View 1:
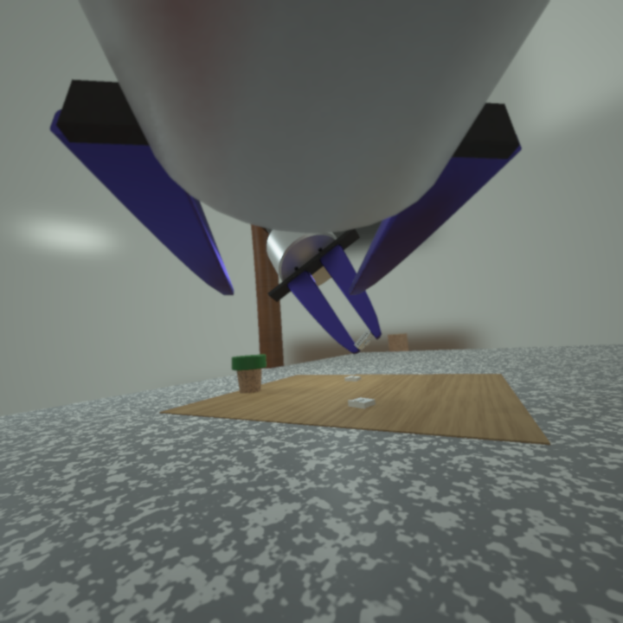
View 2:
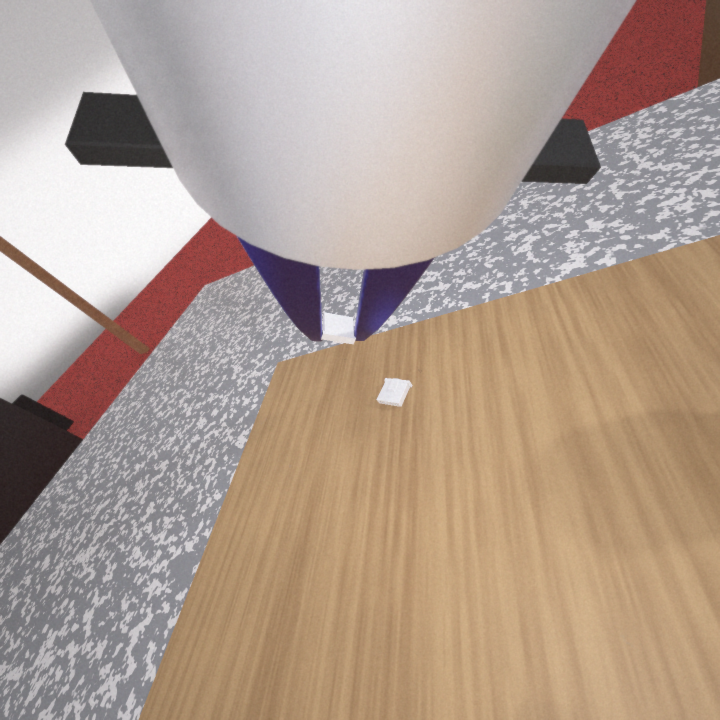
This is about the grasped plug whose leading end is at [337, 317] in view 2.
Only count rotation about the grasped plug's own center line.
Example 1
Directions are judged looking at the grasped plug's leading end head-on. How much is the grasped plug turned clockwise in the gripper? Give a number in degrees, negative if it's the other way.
-14
